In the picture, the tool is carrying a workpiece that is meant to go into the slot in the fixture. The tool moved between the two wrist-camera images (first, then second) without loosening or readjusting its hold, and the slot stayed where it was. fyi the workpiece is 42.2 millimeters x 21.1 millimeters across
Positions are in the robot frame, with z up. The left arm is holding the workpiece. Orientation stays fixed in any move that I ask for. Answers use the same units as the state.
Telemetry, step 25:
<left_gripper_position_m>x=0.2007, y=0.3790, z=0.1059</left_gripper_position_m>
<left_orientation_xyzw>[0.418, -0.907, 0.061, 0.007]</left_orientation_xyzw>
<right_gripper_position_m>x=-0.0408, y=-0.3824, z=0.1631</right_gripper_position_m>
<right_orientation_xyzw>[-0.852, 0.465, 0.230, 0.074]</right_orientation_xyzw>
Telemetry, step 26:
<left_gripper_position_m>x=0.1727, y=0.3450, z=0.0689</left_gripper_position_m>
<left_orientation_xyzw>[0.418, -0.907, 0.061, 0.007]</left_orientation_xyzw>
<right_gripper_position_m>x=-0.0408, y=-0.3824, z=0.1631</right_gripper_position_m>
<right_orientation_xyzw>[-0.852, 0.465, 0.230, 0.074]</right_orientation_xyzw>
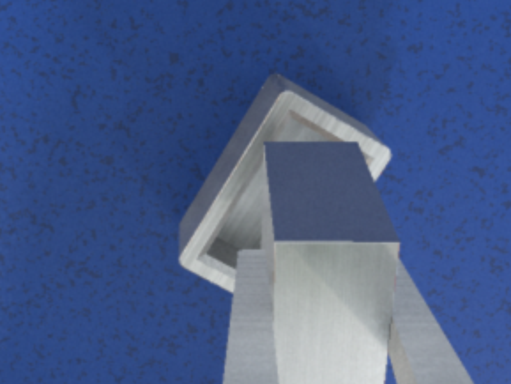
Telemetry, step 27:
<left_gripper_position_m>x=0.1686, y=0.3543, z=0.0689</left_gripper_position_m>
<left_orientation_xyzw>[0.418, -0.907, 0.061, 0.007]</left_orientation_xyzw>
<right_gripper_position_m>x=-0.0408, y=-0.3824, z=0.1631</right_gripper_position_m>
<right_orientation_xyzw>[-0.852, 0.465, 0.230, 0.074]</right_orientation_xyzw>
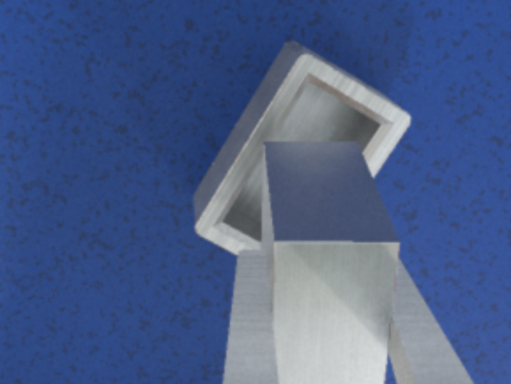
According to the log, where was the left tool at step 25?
x=0.2007, y=0.3790, z=0.1059
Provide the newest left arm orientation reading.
[0.418, -0.907, 0.061, 0.007]
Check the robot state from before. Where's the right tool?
x=-0.0408, y=-0.3824, z=0.1631
